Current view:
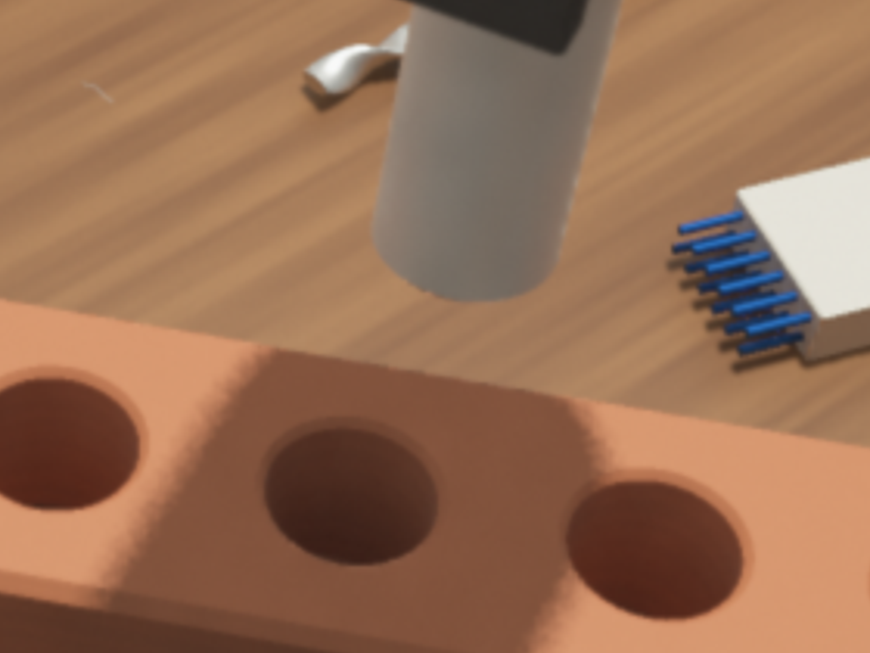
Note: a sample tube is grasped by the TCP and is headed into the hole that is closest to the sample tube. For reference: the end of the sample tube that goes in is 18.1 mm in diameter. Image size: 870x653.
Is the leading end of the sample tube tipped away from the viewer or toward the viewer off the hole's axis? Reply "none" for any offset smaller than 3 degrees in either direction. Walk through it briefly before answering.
If it were straight, the sample tube would be seen about 44° from end-on
It's seen about 49° from end-on
Its tail end leans 49 - 44 = 5° away from the viewer, so its leading end points toward the viewer
Final answer: toward

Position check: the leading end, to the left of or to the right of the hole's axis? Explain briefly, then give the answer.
Leading end at (463, 245), hole at (352, 490)
Gap along the axis ≈ 41.7 mm
Pushed straight in, it lands at (398, 510)
Its miss has a component of 49.6 px to the right
Scale that way ≈ 9.45 px/mm
Offset = 49.6 / 9.45 = 5.2 mm
Final answer: right

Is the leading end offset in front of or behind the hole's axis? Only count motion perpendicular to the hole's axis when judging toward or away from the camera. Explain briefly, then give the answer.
Leading end at (463, 245), hole at (352, 490)
Gap along the axis ≈ 41.7 mm
Pushed straight in, it lands at (398, 510)
Its miss has a component of 9.2 px toward the viewer
Scale that way ≈ 7.28 px/mm
Offset = 9.2 / 7.28 = 1.3 mm
Final answer: in front

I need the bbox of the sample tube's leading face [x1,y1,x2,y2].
[379, 189, 548, 303]

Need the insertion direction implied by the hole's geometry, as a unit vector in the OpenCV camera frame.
[-0.02, 0.60, 0.80]

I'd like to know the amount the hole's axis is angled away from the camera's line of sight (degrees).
39 degrees
